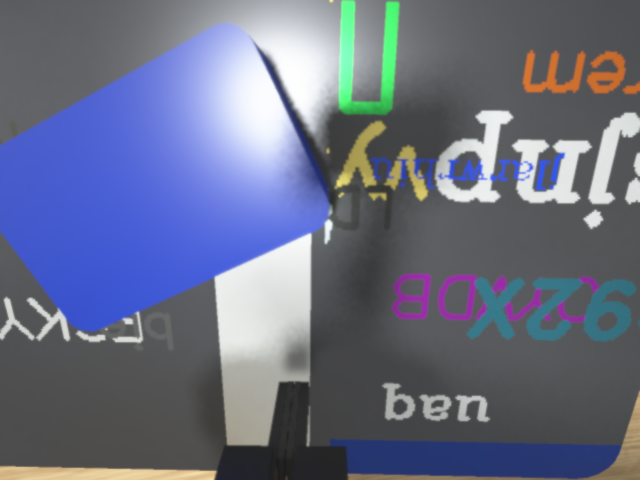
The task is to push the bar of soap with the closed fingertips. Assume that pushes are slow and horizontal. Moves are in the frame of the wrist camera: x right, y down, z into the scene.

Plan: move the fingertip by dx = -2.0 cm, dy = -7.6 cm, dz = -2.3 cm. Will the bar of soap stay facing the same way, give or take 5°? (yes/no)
no
